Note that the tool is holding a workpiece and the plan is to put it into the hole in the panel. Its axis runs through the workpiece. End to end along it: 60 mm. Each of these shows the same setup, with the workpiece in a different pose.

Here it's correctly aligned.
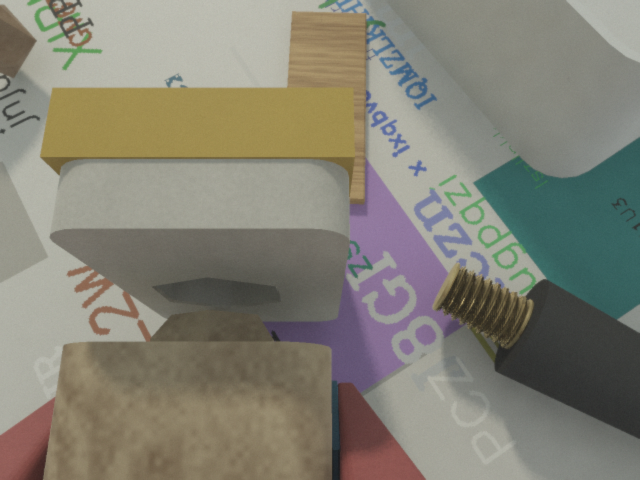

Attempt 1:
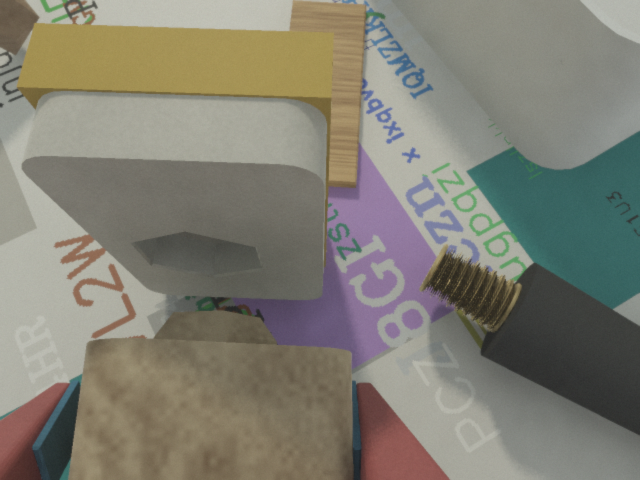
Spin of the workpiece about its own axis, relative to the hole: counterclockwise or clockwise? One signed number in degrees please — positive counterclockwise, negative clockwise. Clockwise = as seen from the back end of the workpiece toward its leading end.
-20

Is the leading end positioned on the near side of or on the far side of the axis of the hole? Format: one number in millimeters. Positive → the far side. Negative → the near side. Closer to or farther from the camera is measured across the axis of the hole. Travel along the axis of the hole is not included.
3.9

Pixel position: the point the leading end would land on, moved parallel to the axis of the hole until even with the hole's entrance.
[219, 264]

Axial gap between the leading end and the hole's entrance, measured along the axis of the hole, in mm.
13.5 mm

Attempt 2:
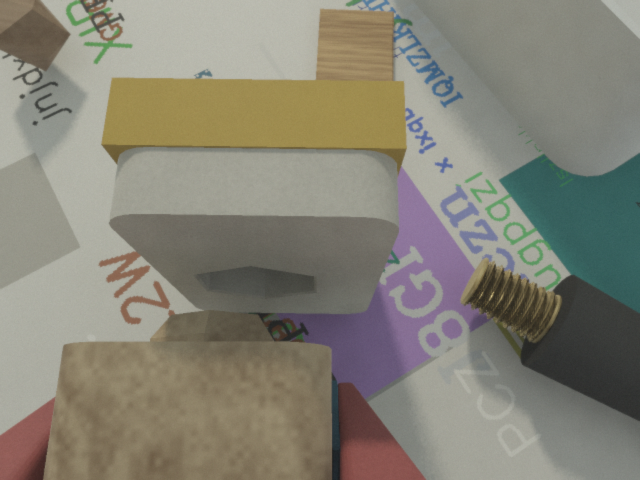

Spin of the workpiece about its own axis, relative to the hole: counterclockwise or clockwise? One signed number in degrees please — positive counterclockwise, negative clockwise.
0

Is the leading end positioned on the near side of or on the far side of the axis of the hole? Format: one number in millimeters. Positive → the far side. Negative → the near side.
-0.6

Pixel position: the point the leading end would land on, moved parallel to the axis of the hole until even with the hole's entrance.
[221, 281]

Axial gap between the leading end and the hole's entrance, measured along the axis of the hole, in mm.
8.9 mm

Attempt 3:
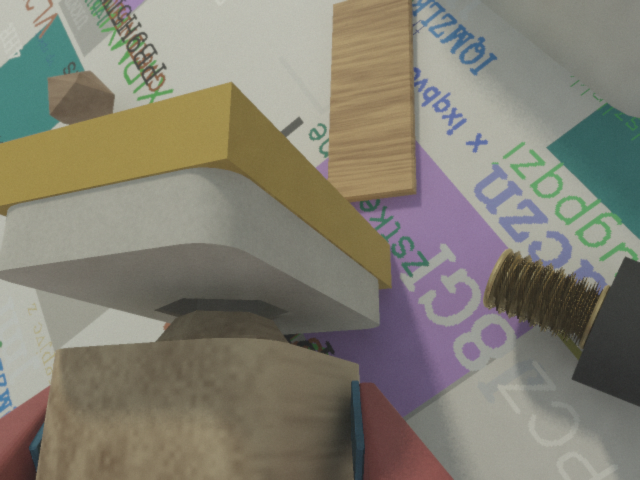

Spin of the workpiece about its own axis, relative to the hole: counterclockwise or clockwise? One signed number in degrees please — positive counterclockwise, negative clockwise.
0

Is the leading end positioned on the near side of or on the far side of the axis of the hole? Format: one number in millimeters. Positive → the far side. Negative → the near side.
0.0

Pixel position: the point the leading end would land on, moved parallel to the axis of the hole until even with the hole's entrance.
[225, 312]

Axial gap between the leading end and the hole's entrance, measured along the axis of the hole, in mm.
1.7 mm

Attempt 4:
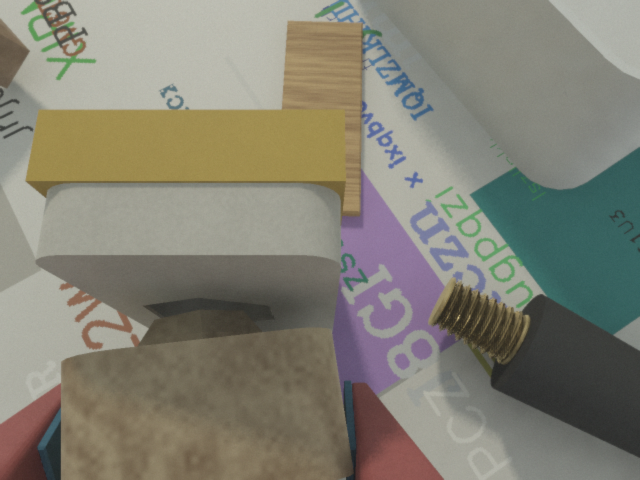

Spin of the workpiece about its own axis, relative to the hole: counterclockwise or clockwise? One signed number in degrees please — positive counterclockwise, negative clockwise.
-12

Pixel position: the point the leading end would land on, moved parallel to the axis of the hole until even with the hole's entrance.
[199, 312]

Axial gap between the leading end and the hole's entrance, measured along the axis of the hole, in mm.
1.7 mm

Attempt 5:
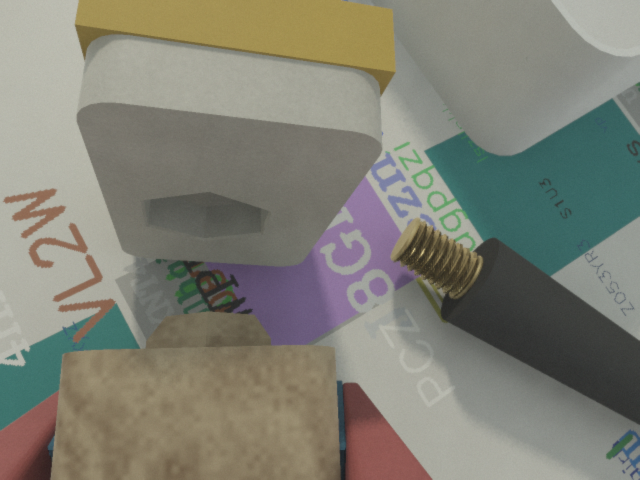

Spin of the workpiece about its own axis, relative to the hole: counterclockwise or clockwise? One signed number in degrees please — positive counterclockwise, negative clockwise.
7

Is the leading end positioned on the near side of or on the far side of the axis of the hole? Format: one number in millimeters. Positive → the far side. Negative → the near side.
7.4

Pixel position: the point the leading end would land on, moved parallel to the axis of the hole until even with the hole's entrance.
[218, 230]

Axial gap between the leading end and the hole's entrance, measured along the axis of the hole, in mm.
21.8 mm

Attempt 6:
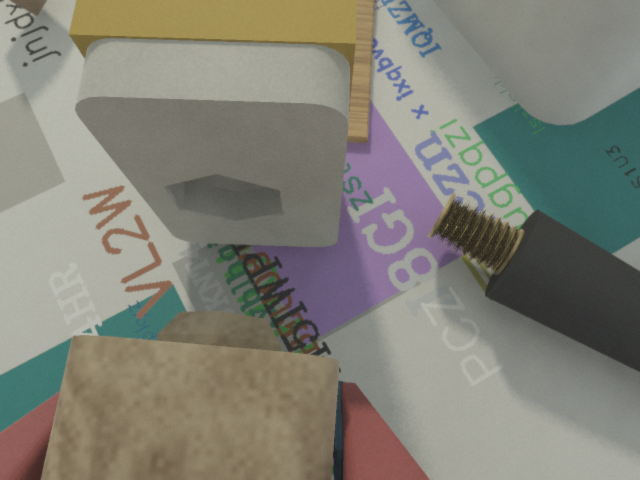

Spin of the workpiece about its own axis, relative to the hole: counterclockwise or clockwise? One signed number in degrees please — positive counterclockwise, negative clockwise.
-2

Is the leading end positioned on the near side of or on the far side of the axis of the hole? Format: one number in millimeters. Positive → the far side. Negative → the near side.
-1.9

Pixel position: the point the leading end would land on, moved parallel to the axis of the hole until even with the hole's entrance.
[238, 199]

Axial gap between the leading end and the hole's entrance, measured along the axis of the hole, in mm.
30.1 mm

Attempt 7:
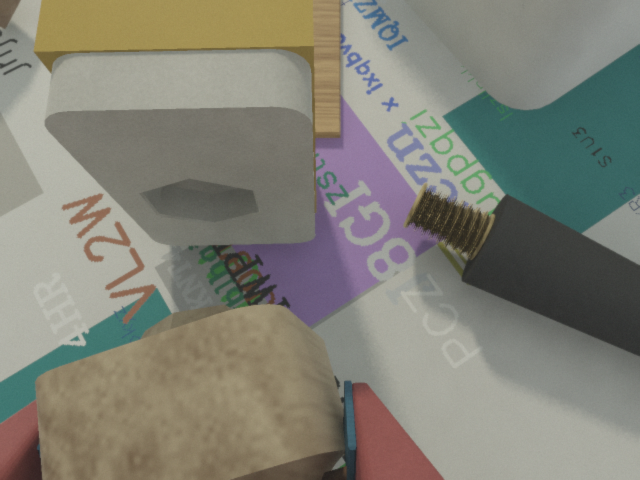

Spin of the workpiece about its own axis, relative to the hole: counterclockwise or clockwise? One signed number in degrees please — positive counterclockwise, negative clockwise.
11

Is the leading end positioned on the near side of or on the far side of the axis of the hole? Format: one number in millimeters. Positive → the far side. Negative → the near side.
-3.1

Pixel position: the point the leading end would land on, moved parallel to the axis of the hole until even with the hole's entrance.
[200, 199]

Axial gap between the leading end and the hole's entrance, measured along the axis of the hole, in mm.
31.1 mm
